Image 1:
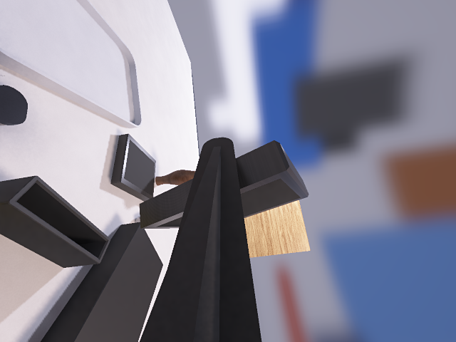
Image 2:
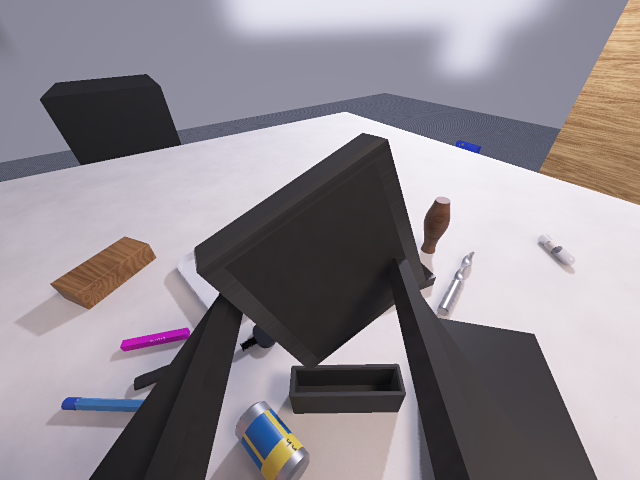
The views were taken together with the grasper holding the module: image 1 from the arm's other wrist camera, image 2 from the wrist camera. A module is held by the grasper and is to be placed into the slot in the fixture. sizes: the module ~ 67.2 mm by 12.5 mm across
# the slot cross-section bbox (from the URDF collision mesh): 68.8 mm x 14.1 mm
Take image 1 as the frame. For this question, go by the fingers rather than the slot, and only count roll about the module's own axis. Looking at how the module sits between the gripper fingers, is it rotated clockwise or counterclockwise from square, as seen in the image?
Counterclockwise
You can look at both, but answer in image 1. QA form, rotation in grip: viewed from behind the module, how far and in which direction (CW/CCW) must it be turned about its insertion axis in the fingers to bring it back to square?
28.4° CW
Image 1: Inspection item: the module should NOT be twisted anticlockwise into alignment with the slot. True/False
True
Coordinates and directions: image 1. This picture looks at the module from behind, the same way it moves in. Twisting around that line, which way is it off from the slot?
Counterclockwise.
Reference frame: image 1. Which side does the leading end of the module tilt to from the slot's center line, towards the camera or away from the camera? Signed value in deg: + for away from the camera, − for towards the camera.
+19.6
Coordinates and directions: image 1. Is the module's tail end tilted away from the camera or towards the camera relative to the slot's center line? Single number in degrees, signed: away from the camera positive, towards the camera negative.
-19.6
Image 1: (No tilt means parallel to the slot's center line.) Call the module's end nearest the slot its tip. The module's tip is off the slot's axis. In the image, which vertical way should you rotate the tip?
Up
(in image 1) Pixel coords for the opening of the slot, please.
(72, 225)
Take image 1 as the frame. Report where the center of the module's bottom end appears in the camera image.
(183, 219)
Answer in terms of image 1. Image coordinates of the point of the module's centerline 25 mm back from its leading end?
(215, 206)
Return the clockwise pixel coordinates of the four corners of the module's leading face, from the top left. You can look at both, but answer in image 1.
(139, 207), (209, 214), (212, 226), (140, 226)
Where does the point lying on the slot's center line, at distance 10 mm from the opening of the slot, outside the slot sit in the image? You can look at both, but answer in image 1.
(86, 223)
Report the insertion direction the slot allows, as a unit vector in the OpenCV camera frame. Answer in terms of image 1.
[-0.99, 0.15, 0.08]
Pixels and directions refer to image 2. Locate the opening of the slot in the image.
(346, 379)
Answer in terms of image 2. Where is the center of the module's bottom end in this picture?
(362, 316)
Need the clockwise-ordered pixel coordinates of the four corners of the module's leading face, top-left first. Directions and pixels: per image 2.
(303, 350), (407, 270), (421, 281), (312, 367)
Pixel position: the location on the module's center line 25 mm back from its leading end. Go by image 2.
(344, 286)
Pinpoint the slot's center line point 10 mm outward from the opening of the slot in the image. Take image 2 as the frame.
(346, 372)
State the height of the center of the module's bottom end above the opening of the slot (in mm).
75.9
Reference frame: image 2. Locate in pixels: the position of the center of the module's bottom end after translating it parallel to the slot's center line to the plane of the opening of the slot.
(354, 384)
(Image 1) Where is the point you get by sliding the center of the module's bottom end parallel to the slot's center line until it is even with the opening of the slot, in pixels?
(75, 234)
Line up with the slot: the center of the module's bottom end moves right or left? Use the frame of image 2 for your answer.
left
